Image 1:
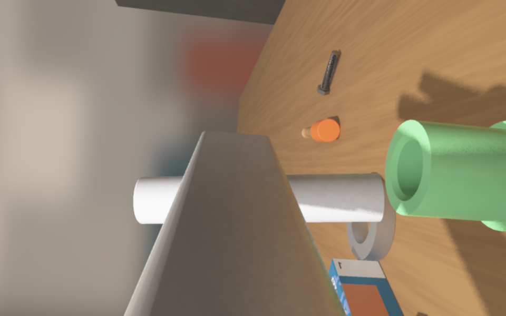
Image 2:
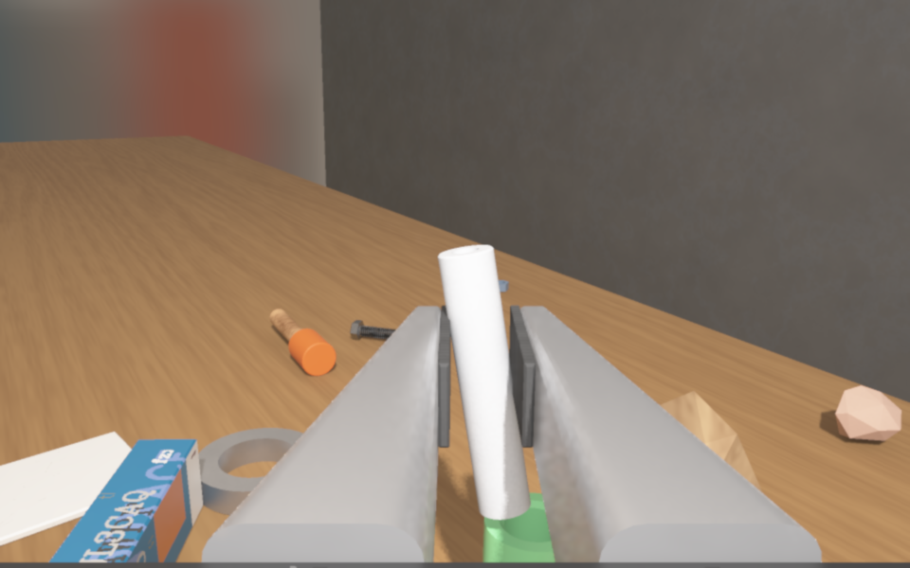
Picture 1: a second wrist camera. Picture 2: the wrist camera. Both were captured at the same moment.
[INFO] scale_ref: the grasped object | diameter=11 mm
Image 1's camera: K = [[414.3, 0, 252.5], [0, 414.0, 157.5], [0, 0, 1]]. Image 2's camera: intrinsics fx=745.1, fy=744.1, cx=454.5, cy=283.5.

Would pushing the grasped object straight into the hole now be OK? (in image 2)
No. Tilt the grasped object's back end 10.4° to the right and 4.2° toward the viewer, pivoting on its tip. Move the grasped object 6.4 mm to the right and 3.7 mm away from the viewer. Then slide it straight in.

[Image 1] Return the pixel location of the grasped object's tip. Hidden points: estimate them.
(378, 197)

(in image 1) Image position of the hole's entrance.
(405, 167)

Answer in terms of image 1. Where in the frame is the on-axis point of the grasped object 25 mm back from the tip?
(268, 198)

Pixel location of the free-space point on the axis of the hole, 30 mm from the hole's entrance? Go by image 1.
(275, 156)

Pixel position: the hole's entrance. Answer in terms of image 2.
(534, 520)

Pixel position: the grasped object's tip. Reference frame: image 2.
(504, 505)

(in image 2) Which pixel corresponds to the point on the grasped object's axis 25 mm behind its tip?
(487, 394)

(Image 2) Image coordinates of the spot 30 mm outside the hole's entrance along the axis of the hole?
(541, 394)

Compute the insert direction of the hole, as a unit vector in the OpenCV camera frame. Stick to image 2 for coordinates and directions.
[-0.02, 0.96, 0.29]

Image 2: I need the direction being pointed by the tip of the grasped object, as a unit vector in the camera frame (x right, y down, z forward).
[0.15, 0.97, 0.20]

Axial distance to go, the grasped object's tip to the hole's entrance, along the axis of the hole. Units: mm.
5.5 mm

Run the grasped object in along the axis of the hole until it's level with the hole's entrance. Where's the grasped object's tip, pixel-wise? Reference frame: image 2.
(503, 528)

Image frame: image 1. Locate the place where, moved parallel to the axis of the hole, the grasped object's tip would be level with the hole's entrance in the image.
(400, 198)

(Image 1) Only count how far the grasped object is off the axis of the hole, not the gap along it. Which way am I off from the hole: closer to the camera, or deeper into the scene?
Deeper into the scene.
